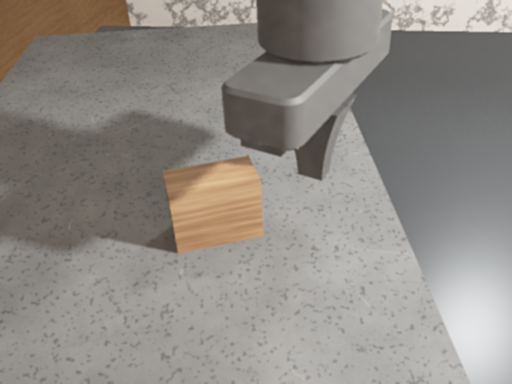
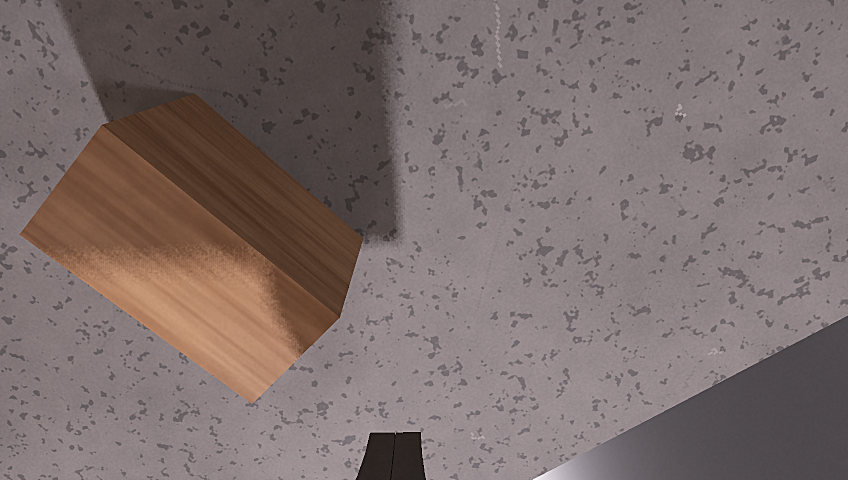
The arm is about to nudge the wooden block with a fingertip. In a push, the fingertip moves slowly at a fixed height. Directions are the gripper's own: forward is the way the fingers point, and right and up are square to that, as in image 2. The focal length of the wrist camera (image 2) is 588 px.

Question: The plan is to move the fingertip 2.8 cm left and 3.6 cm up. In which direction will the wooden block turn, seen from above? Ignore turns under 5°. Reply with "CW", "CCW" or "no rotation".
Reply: no rotation

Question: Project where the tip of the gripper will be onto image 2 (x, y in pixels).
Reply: (261, 326)
